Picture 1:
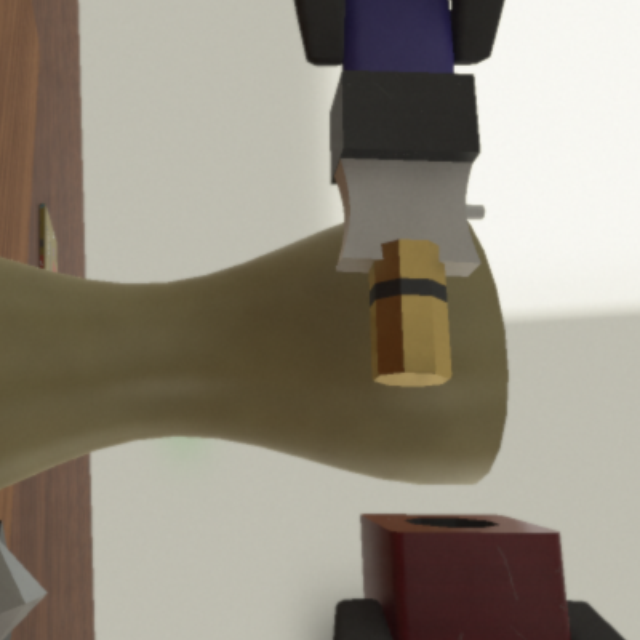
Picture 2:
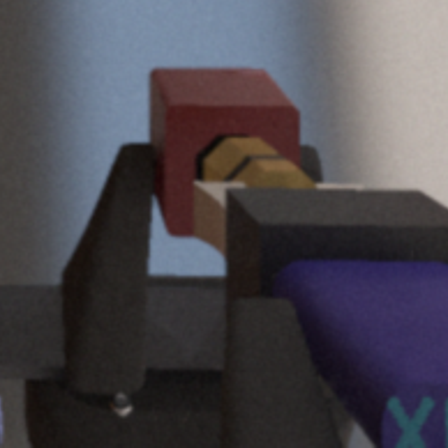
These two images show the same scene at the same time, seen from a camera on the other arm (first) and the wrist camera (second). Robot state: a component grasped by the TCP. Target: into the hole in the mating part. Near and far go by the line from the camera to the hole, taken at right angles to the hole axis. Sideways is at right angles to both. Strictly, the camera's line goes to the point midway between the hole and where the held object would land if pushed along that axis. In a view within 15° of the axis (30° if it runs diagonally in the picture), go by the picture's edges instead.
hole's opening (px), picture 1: (451, 522)
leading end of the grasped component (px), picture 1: (411, 380)
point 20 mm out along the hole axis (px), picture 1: (442, 392)
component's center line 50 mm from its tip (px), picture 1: (399, 123)
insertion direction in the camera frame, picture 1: [0.00, 0.98, -0.22]
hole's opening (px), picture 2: (232, 171)
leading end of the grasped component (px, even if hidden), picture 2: (242, 176)
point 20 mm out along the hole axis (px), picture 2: (256, 216)
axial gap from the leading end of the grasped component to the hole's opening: 22.5 mm
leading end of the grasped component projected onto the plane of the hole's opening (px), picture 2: (217, 130)
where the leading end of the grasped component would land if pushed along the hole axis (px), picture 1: (419, 517)
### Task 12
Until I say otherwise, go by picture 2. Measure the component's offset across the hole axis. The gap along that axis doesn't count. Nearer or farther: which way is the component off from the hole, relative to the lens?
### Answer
Nearer
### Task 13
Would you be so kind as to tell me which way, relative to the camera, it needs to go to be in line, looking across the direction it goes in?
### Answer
Away from the camera
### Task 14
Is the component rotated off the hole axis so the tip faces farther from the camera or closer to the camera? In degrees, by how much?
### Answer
farther, 5°
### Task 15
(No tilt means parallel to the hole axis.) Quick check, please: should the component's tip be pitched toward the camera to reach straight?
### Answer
Yes
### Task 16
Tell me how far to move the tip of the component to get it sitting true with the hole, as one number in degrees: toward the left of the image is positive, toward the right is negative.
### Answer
-6°
